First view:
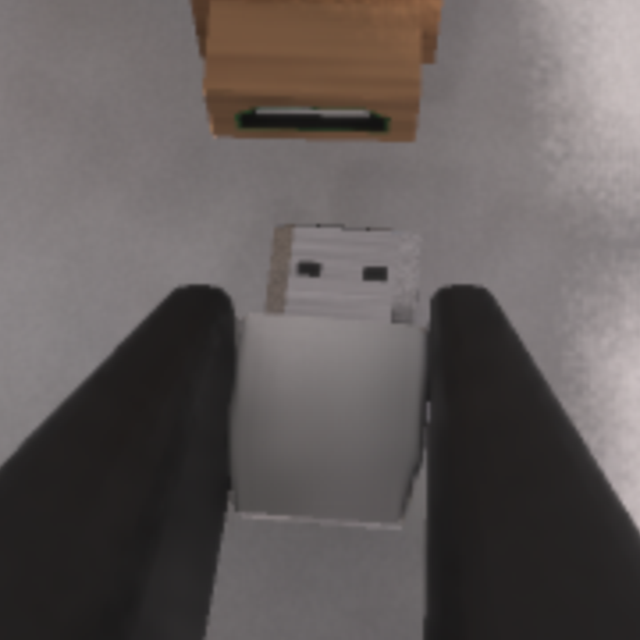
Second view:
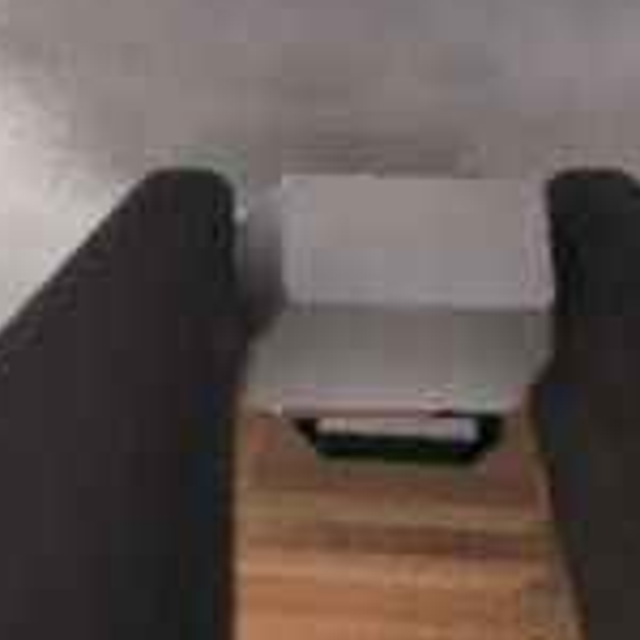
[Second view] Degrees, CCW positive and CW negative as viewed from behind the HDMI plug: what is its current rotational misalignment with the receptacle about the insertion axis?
3°
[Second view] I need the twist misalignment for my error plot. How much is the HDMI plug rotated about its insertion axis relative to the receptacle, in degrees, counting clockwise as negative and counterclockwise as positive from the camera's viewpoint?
3°
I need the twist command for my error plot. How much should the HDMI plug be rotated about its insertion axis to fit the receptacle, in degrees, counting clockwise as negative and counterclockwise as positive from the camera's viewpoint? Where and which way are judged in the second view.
-3°
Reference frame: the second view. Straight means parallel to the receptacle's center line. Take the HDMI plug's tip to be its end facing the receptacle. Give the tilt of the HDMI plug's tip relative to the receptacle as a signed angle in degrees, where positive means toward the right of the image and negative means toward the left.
-4°
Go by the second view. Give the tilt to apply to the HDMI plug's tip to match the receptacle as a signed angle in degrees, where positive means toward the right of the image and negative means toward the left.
+4°
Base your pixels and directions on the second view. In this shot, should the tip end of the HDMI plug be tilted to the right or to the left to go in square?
It should be tilted to the right.
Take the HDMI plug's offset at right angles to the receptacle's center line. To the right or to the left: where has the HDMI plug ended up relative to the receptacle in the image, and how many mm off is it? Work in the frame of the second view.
To the left, 3.8 mm
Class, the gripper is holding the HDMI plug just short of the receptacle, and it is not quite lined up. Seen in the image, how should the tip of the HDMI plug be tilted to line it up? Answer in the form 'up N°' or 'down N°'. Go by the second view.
up 6°
